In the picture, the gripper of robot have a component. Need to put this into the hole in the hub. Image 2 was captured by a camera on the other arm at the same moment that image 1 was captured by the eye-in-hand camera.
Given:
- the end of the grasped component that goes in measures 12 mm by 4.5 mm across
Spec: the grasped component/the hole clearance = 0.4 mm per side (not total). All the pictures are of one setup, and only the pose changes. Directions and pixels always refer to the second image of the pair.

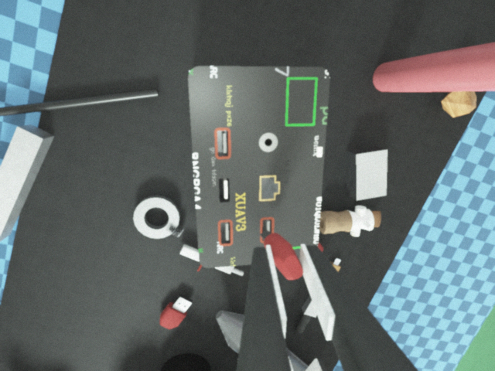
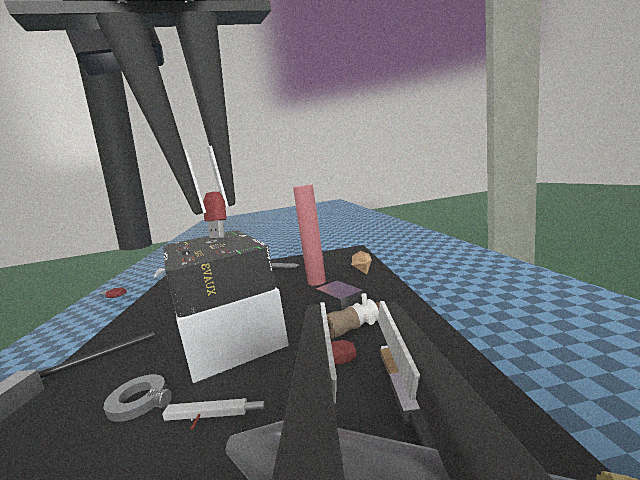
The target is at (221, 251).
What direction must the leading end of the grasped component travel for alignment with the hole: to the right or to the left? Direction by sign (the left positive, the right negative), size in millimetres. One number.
-1.2
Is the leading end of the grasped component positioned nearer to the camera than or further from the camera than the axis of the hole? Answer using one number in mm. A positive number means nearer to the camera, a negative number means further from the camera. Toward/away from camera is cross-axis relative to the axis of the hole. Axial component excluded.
1.3
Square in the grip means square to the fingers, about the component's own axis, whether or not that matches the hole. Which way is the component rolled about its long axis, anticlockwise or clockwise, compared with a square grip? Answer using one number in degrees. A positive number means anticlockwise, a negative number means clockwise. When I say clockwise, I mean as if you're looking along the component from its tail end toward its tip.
27
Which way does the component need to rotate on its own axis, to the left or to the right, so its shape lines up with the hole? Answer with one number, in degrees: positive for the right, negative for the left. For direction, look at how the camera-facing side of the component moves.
-26
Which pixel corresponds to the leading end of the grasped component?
(217, 238)
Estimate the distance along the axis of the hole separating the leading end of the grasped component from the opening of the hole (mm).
10.3

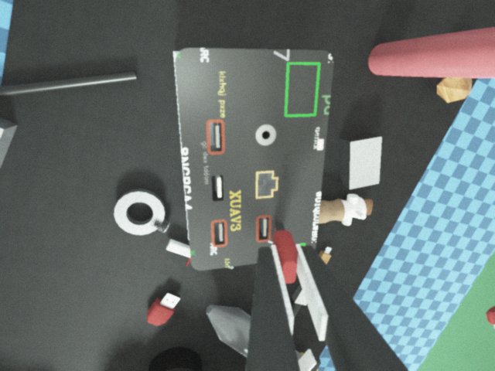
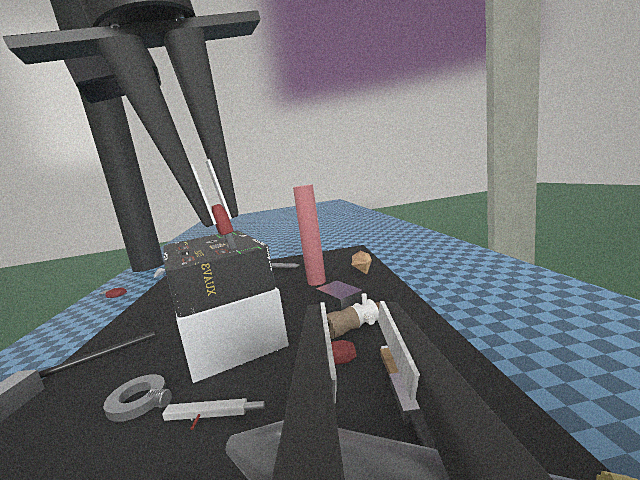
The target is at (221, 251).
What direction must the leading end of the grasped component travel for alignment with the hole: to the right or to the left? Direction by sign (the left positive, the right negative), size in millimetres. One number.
7.4
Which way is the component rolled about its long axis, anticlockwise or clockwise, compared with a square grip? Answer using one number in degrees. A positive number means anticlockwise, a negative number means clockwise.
0
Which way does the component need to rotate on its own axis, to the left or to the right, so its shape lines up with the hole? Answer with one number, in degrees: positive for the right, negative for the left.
0
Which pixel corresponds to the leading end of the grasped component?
(232, 247)
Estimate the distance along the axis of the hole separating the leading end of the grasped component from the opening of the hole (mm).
1.5

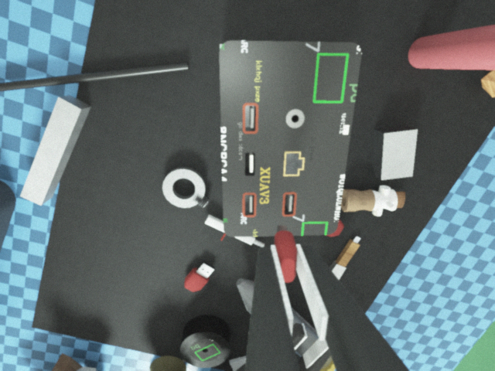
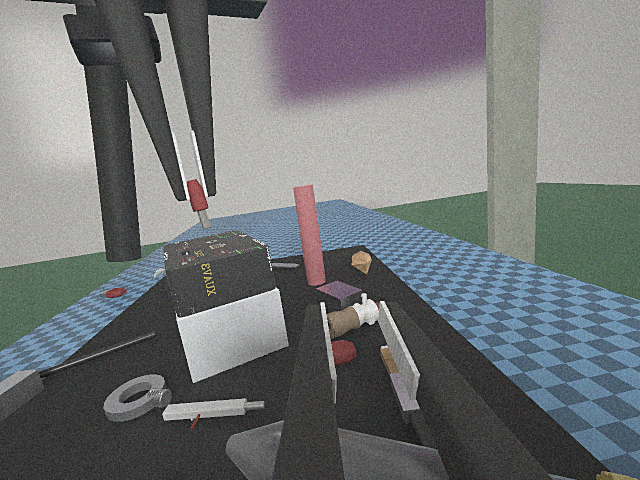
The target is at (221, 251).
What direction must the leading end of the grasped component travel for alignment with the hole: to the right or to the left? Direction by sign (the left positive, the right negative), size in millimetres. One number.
-6.3
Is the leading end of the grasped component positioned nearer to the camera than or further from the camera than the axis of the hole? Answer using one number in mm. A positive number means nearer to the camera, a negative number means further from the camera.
9.1
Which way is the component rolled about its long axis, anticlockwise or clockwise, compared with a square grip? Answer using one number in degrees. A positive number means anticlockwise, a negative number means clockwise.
0
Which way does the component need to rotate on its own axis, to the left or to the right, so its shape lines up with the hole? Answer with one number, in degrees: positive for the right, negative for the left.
0
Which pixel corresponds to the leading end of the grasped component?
(206, 228)
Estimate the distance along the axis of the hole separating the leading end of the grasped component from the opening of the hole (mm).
19.5
